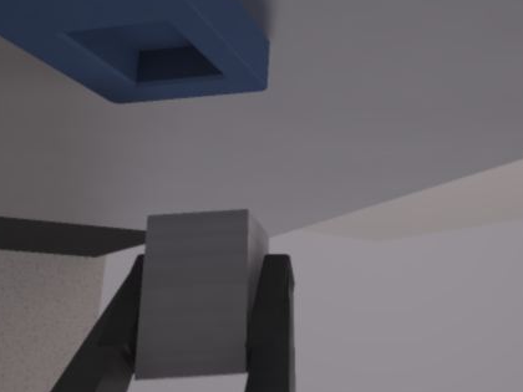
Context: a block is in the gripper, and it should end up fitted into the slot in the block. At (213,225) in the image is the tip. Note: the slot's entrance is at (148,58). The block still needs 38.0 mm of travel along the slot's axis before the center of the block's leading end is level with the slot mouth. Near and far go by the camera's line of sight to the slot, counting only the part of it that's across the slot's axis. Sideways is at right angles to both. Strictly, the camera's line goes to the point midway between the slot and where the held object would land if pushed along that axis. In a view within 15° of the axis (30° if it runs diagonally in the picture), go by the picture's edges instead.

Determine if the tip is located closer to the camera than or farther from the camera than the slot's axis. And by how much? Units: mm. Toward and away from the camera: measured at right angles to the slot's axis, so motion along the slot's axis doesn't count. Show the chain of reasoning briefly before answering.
Tip at (213,225), slot at (148,58)
Gap along the axis ≈ 38.0 mm
Pushed straight in, it lands at (223,102)
Its miss has a component of 31.9 px farther from the camera
Scale that way ≈ 1.52 px/mm
Offset = 31.9 / 1.52 = 21.0 mm
=> Farther, 21.0 mm
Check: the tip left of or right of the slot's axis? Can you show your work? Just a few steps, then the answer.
Tip at (213,225), slot at (148,58)
Gap along the axis ≈ 38.0 mm
Pushed straight in, it lands at (223,102)
Its miss has a component of 77.7 px right
Scale that way ≈ 3.85 px/mm
Offset = 77.7 / 3.85 = 20.2 mm
=> Right
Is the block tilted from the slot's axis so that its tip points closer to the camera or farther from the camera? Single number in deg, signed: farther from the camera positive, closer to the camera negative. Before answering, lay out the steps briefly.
If it were straight, the block would be seen about 80° from end-on
It's seen about 74° from end-on
Its back end leans 80 - 74 = 6° closer to the camera, so its tip points farther from the camera
=> 6
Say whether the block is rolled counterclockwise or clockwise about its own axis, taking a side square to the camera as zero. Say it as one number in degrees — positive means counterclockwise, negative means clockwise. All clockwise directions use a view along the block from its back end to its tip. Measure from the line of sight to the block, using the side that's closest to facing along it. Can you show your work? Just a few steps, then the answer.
Across its tip, its midline runs from (167,228) to (259,222)
Square to the camera, that would run from (163,224) to (260,226)
So it's rolled about 17° counterclockwise
=> 17
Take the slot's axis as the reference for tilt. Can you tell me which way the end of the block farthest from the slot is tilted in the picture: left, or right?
Right
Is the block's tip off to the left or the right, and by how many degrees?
The left, 2°
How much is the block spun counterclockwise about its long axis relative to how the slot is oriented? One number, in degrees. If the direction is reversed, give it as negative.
-11
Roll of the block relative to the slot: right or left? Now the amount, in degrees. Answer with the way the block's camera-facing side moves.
Right, 11°
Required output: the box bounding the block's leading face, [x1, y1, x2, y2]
[147, 208, 268, 239]
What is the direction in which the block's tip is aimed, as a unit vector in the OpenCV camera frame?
[-0.07, -0.94, 0.33]
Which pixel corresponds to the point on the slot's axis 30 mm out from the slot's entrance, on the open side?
(135,171)
